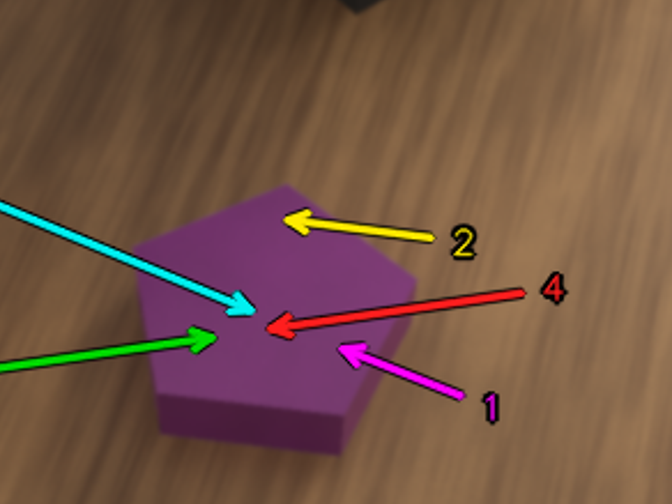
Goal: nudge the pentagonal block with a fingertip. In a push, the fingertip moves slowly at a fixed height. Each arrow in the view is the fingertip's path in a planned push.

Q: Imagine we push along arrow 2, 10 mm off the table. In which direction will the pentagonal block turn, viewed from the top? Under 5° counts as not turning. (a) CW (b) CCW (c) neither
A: b
